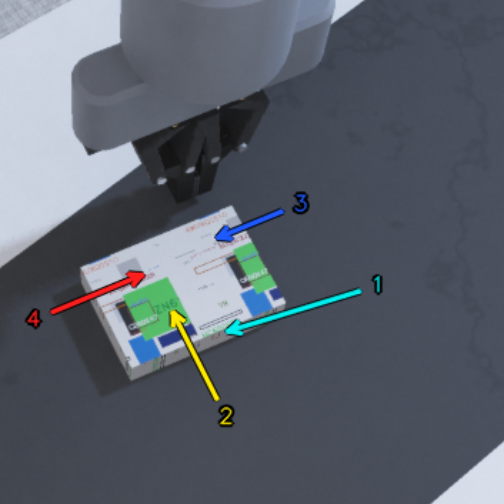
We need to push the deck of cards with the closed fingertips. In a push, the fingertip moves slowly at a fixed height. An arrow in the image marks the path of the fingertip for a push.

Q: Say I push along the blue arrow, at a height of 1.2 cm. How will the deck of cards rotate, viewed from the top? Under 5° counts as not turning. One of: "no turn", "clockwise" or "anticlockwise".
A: anticlockwise
